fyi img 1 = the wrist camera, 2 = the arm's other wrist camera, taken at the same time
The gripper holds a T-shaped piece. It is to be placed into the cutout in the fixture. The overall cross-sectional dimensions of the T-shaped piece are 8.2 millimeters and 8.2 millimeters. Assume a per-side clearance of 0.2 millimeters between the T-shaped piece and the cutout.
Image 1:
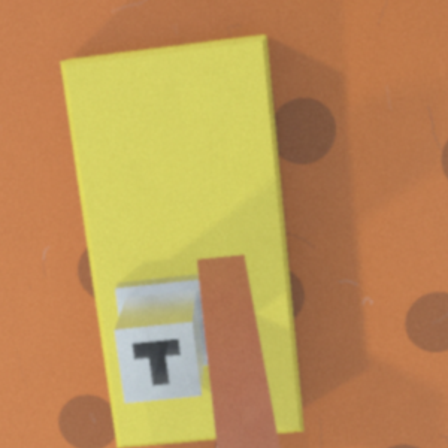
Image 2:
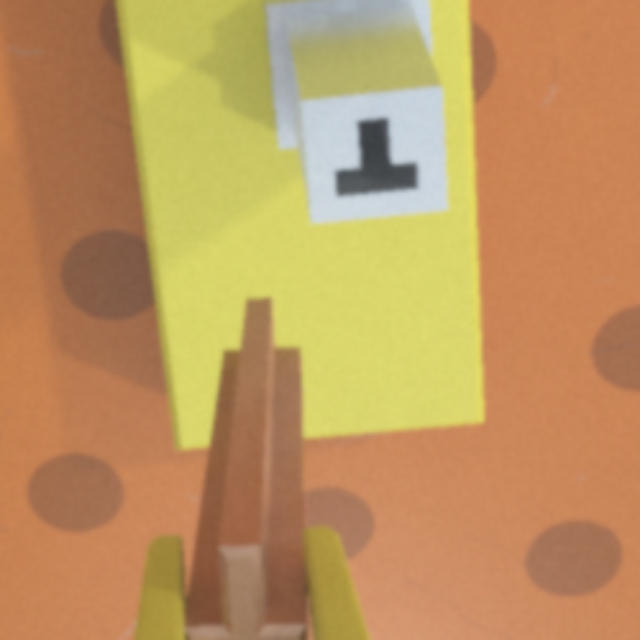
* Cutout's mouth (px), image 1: (158, 363)
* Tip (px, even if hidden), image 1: (221, 275)
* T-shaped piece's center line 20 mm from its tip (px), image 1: (231, 341)
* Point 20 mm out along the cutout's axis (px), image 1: (150, 402)
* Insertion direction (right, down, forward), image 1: [0.06, -0.27, 0.96]
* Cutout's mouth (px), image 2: (375, 156)
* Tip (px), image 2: (261, 334)
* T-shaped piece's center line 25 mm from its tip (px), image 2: (256, 400)
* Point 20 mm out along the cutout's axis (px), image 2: (400, 249)
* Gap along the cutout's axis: 5.8 mm
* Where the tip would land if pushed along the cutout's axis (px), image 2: (258, 306)
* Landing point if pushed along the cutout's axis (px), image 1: (221, 267)
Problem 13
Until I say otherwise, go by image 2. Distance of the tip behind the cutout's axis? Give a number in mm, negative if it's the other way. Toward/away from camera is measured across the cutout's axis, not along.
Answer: 15.7
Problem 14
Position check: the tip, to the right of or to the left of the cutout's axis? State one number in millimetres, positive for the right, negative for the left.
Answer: -15.1
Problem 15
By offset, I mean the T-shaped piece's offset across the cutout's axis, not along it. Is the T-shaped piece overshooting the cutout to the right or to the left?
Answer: left
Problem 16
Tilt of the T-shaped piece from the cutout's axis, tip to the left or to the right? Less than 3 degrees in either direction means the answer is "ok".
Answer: ok
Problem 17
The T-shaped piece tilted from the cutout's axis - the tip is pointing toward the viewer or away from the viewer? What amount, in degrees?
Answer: 18 degrees away
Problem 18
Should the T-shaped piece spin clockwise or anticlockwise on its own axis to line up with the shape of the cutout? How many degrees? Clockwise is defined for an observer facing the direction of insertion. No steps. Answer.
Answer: 2 degrees anticlockwise
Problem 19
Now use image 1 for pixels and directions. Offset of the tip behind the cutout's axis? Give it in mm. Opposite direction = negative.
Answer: -19.6
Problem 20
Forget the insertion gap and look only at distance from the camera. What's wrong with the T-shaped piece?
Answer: Too close to the camera.
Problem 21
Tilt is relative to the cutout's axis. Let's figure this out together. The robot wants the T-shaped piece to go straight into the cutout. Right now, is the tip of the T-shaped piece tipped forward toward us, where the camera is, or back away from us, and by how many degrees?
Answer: Forward toward us, 17 degrees.
